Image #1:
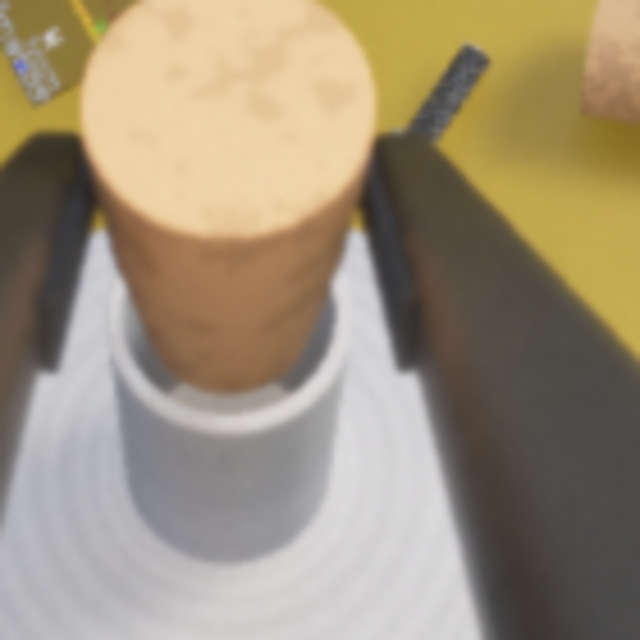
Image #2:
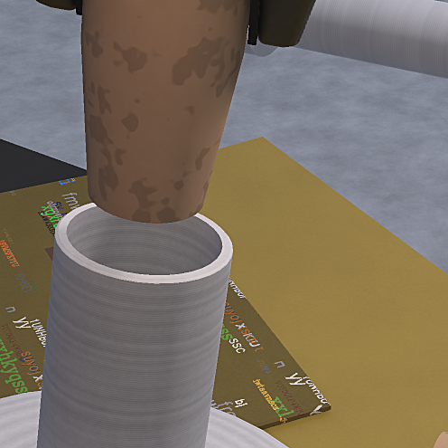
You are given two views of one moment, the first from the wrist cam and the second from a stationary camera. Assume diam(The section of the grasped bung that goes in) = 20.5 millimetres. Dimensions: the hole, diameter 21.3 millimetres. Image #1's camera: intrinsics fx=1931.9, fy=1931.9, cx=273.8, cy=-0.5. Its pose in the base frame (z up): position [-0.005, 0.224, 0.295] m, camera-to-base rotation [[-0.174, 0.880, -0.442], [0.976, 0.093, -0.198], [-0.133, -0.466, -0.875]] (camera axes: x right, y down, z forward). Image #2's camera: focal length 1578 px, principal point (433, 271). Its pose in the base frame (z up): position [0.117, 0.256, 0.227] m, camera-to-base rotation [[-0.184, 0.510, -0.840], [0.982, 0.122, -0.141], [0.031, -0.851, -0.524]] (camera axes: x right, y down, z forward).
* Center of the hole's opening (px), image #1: (229, 311)
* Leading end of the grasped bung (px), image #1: (228, 316)
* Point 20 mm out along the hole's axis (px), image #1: (229, 222)
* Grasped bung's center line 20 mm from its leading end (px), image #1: (228, 229)
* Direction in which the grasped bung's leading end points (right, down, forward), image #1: [-0.02, 0.51, 0.86]
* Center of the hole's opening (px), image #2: (145, 237)
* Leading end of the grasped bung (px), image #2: (146, 195)
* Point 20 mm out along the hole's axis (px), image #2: (160, 103)
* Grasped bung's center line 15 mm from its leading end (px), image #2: (157, 92)
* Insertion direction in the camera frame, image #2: [-0.18, 0.87, 0.45]
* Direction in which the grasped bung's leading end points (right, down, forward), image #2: [-0.18, 0.86, 0.48]
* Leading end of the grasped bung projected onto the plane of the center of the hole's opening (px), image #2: (140, 250)
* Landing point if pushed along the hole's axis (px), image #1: (228, 350)

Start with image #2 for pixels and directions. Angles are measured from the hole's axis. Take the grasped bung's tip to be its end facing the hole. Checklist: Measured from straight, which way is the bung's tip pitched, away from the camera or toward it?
The tip is pitched 2° away from the camera.

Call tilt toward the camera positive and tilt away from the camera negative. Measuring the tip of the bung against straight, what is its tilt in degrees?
-2°

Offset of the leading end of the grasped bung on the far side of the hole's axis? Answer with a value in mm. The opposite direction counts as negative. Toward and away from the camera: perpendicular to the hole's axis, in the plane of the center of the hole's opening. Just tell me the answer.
-4.0

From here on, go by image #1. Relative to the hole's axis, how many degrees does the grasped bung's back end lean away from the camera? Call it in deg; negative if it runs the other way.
-2
